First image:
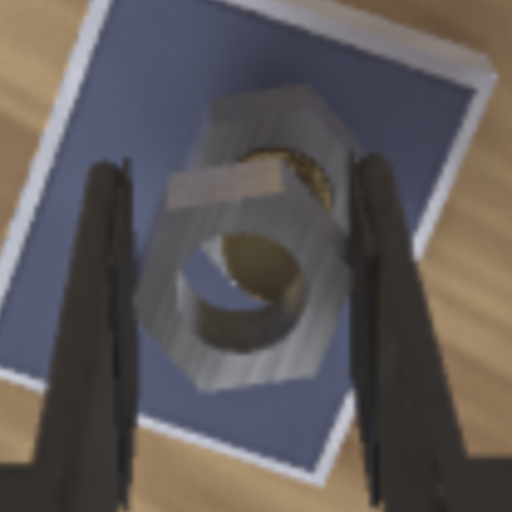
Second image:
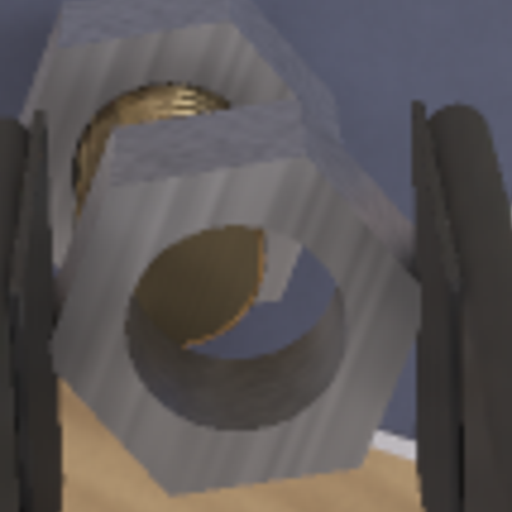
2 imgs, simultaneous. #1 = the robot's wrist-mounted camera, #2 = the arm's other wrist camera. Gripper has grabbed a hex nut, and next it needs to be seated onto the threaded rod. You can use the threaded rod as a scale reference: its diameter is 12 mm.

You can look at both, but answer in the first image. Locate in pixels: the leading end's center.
(240, 253)
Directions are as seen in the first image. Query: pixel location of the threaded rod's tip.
(279, 252)
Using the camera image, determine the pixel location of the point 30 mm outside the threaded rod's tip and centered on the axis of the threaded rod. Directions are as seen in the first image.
(290, 385)
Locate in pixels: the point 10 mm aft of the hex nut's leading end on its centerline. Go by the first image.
(241, 292)
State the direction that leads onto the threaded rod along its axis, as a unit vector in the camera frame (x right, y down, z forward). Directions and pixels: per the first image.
[0.05, -0.27, 0.96]
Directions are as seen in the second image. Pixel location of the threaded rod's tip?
(168, 260)
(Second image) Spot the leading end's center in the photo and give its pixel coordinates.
(234, 261)
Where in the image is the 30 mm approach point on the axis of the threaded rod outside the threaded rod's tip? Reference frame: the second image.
(163, 484)
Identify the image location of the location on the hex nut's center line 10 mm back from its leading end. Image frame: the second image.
(236, 328)
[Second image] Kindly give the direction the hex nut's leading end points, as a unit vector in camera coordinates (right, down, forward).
[0.05, -0.27, 0.96]
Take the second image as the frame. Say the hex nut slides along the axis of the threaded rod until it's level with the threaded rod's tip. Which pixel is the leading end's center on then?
(234, 260)
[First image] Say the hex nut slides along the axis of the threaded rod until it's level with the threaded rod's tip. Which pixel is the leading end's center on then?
(240, 252)
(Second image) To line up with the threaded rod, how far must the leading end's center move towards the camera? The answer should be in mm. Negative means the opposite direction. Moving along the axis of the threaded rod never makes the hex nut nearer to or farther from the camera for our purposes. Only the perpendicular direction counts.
0.0
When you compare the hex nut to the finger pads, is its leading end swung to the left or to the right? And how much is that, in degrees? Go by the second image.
0°
